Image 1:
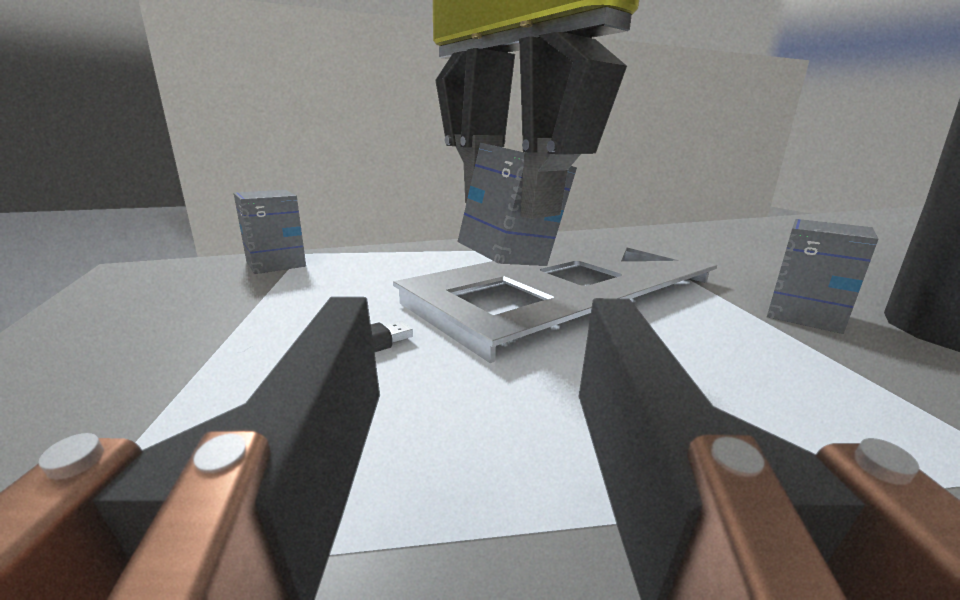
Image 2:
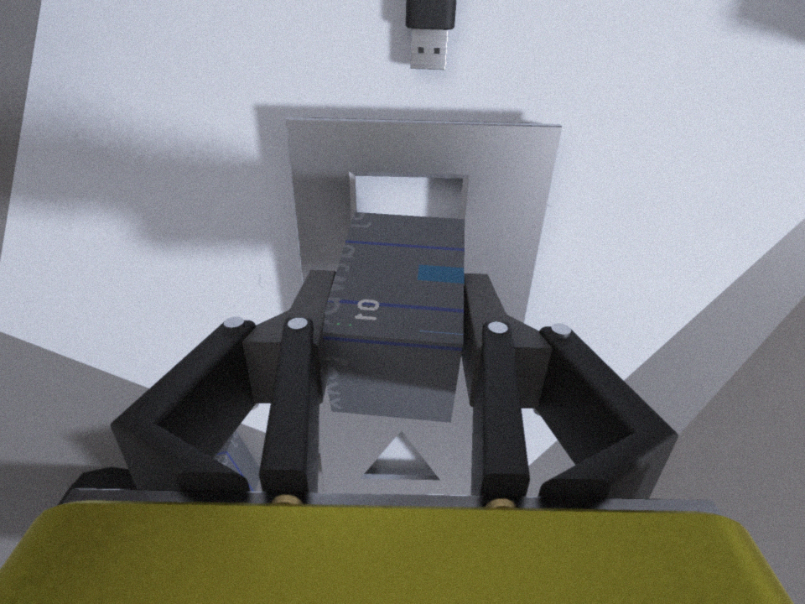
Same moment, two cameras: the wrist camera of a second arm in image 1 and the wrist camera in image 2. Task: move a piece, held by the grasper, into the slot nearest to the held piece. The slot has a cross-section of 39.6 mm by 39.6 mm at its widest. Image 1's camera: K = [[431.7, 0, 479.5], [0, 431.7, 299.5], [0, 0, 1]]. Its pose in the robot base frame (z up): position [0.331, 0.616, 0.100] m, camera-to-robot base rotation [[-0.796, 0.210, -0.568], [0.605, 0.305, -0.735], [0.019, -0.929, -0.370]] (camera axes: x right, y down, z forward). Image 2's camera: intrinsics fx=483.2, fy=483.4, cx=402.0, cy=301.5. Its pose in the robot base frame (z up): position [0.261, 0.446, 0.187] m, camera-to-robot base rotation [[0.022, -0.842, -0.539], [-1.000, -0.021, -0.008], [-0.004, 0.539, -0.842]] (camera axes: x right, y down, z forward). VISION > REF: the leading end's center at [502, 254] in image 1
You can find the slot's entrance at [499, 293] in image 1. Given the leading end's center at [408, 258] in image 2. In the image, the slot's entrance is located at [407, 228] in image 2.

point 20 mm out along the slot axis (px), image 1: [500, 259]
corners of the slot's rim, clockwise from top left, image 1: [450, 290], [503, 277], [549, 296], [493, 313]
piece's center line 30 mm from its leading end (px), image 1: [516, 199]
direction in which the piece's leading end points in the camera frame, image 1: [-0.24, 0.92, 0.31]
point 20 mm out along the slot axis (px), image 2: [408, 252]
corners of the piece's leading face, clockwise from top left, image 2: [354, 211], [464, 219], [455, 299], [359, 291]
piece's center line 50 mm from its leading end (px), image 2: [391, 373]
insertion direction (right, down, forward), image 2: [0.00, -0.54, 0.84]
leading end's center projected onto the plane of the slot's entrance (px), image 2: [407, 231]
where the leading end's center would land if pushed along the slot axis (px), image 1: [500, 293]
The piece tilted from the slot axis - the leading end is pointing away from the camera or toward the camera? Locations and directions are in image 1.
toward
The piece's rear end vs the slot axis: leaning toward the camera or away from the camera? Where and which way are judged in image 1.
away
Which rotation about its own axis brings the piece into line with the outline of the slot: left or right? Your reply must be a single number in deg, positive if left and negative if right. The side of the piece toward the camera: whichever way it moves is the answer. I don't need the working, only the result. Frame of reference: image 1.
0.0
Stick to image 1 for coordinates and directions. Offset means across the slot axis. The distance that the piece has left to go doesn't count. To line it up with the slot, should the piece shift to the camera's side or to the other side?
the camera's side
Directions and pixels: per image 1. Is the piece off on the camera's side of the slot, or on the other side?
the other side
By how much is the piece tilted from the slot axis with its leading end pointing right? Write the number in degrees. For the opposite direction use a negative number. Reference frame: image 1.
-12.6
